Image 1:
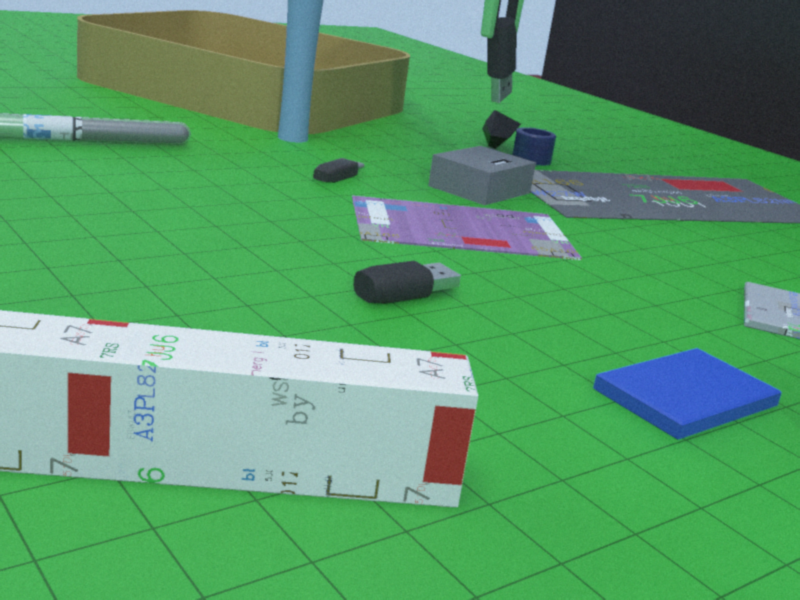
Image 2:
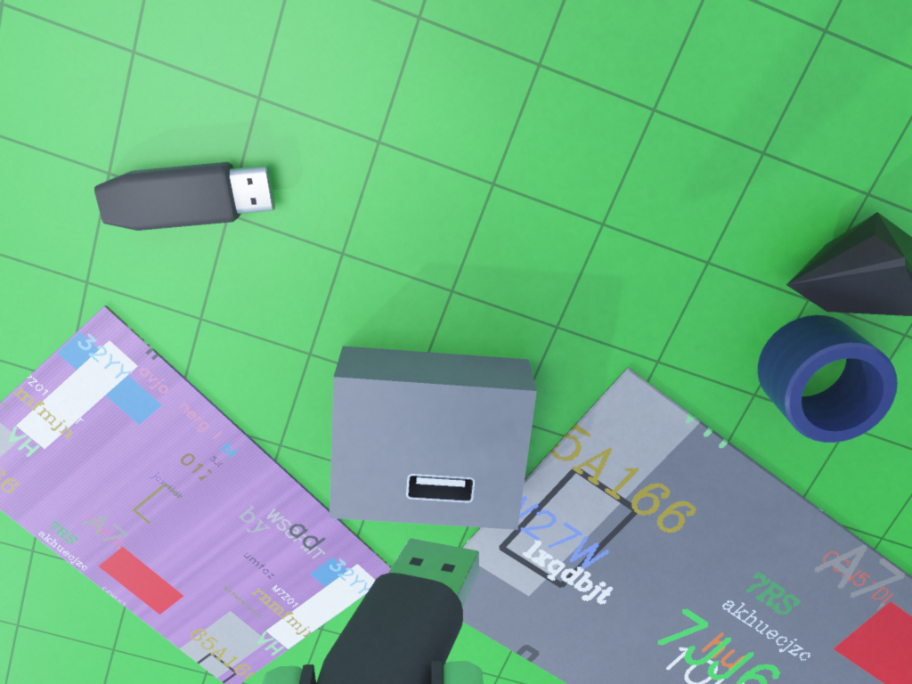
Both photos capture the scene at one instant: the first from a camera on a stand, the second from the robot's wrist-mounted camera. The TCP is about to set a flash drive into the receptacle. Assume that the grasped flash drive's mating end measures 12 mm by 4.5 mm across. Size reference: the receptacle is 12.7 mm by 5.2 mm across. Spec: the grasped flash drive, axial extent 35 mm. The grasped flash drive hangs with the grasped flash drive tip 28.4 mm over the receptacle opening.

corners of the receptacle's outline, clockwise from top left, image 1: (488, 162), (503, 158), (513, 161), (498, 165)
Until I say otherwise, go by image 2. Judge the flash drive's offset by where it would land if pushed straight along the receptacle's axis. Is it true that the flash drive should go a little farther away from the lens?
Yes
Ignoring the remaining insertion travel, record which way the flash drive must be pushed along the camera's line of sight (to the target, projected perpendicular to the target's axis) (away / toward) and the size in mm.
Away, 5.7 mm
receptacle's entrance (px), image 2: (440, 488)
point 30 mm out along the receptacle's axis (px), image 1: (512, 96)
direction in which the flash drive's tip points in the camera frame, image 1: [0.06, 0.78, 0.62]
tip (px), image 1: (501, 96)
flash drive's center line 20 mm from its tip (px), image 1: (501, 54)
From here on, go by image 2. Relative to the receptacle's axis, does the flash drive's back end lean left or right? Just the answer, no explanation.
left
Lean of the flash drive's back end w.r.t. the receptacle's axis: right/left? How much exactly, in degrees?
19.2° left
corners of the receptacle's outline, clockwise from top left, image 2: (409, 475), (473, 479), (470, 501), (407, 497)
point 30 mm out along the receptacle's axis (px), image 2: (440, 589)
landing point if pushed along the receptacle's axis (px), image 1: (491, 158)
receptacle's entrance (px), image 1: (501, 161)
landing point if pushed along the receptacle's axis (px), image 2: (444, 463)
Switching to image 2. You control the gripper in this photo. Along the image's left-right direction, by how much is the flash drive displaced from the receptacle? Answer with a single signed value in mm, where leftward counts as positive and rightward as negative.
-0.7 mm
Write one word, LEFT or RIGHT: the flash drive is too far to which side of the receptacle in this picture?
RIGHT
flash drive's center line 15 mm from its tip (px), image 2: (411, 615)
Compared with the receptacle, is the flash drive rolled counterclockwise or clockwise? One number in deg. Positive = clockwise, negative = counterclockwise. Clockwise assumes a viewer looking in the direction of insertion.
-6.1
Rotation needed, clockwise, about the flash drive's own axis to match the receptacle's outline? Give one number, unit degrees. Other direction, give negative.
6.1
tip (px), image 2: (444, 554)
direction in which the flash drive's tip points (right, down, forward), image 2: [0.31, -0.36, 0.88]
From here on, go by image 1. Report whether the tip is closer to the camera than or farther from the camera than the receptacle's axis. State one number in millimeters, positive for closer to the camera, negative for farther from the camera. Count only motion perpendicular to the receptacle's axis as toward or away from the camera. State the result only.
-3.2
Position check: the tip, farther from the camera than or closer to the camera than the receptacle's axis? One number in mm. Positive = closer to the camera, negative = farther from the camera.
-3.2
